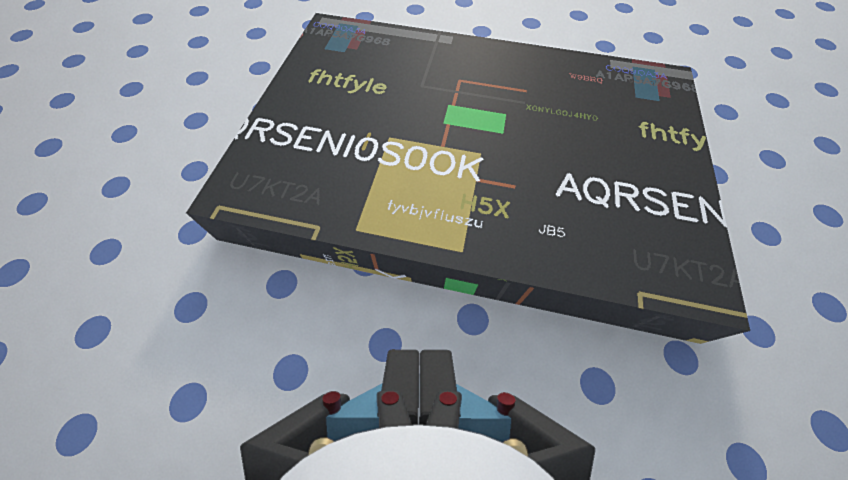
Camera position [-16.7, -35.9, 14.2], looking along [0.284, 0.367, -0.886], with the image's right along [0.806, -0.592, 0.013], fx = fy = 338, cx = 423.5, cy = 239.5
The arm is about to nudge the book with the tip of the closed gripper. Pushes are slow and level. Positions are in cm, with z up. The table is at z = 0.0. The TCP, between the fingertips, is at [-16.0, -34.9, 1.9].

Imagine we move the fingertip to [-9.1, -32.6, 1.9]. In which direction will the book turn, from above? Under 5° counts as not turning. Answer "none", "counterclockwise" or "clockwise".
counterclockwise

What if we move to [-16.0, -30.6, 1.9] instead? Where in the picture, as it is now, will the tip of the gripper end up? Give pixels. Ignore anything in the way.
[353, 280]
